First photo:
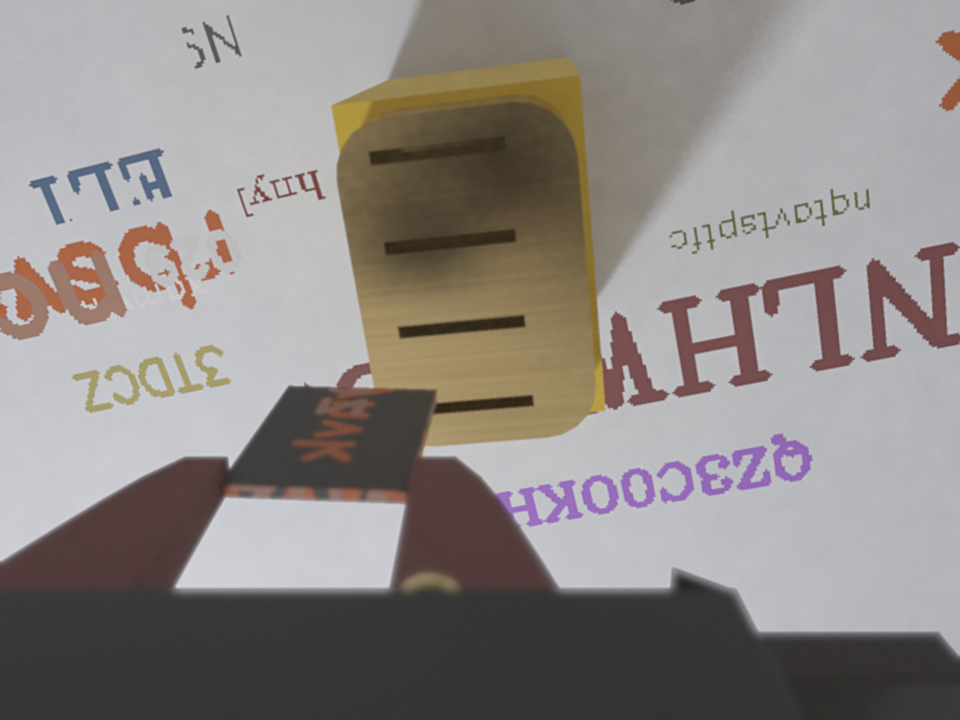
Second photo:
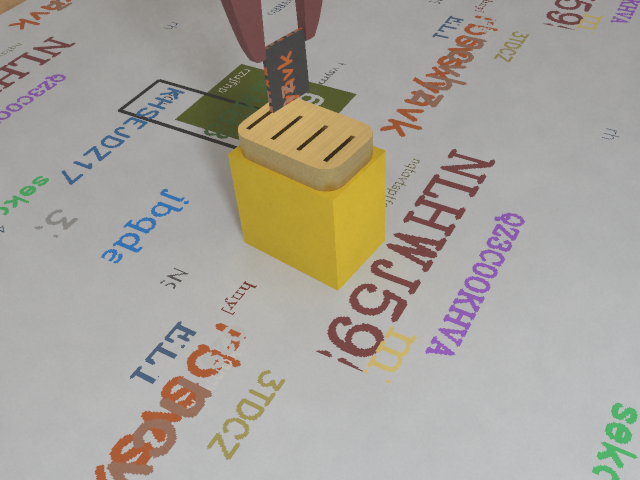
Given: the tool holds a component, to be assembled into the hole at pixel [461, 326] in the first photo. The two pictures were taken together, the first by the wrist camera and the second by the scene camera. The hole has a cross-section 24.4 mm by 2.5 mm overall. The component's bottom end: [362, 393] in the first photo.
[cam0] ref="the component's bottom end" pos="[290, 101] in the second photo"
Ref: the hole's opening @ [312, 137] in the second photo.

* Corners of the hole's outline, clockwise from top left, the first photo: [397, 326], [524, 314], [525, 327], [399, 338]
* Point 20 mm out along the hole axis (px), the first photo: [451, 367]
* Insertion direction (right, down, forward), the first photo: [0.07, -0.37, 0.93]
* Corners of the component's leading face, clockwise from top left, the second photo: [270, 111], [306, 89], [309, 90], [273, 113]
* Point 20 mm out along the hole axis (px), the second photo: [310, 104]
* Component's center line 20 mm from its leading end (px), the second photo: [285, 62]
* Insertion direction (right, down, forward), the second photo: [0.06, 0.71, 0.70]
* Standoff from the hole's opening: 29 mm
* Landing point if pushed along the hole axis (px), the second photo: [295, 151]
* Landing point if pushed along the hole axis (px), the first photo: [391, 330]
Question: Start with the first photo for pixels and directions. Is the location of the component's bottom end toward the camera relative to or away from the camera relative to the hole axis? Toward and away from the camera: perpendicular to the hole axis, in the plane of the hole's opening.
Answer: Away
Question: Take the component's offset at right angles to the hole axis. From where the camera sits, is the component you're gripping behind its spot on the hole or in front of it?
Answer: Behind
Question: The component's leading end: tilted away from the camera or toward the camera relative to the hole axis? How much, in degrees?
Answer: 0.9 deg away
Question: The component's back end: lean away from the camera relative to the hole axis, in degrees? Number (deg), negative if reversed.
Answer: -0.9
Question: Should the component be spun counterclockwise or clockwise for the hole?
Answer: Counterclockwise
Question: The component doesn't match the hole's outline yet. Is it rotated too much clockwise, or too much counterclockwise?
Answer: It's rotated too much clockwise.
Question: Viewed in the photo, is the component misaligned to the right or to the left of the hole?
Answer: Left
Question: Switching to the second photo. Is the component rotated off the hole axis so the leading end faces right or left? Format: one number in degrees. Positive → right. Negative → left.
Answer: 0.8
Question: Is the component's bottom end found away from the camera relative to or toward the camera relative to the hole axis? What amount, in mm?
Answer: 10 mm toward
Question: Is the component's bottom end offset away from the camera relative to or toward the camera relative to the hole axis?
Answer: Toward
